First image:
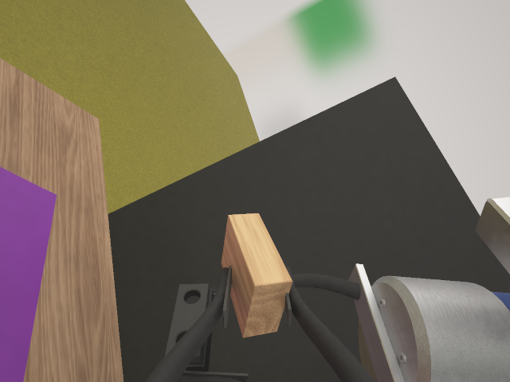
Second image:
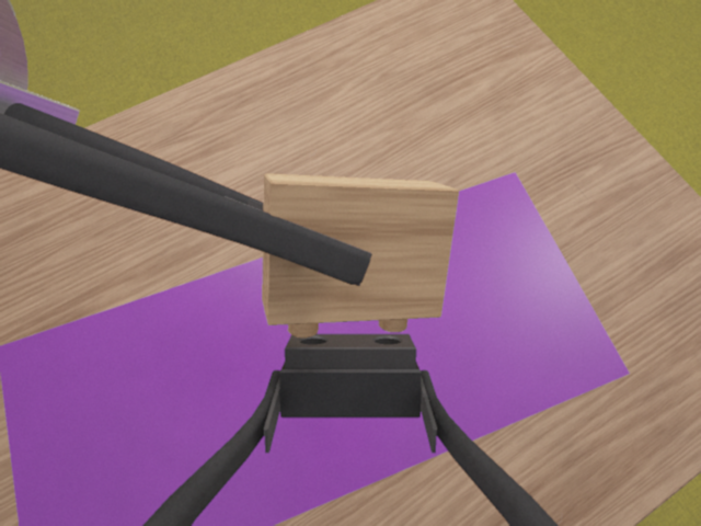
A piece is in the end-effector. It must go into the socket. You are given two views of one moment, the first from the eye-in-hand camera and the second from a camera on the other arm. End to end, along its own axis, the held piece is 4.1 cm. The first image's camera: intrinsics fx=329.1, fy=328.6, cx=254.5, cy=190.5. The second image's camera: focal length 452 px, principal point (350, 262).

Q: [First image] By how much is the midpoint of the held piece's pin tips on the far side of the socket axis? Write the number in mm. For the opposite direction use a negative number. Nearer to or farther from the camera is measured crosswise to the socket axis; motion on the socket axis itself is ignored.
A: -6.9
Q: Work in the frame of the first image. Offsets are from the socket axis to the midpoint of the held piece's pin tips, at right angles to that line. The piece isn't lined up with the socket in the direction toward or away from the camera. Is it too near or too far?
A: Too near
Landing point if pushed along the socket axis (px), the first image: (245, 315)
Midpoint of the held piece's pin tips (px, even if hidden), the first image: (244, 302)
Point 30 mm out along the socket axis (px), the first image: (180, 281)
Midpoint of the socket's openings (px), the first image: (188, 316)
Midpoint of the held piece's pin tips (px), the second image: (349, 329)
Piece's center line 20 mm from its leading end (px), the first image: (250, 276)
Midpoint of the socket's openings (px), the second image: (350, 340)
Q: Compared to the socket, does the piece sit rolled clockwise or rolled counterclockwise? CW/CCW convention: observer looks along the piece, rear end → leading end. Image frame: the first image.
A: Counterclockwise
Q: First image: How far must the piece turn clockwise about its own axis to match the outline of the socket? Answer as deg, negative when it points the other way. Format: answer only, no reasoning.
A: +16
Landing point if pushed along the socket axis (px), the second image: (349, 371)
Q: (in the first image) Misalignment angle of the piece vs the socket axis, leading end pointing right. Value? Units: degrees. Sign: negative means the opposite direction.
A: -11
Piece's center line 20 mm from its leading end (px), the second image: (354, 260)
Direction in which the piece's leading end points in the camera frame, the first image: [-0.16, 0.83, 0.53]
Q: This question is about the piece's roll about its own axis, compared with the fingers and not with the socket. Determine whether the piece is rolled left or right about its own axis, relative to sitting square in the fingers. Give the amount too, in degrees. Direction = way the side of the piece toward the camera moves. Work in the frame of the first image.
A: Right, 16°
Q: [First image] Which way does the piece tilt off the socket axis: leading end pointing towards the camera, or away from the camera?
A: Towards
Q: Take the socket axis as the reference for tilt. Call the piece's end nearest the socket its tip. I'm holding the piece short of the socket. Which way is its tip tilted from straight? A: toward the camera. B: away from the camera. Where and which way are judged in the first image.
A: A
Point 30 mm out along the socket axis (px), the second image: (350, 254)
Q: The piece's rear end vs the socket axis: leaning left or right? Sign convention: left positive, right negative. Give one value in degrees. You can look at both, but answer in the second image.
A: -4
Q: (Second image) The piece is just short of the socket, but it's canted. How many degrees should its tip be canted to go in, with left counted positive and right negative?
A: -4°
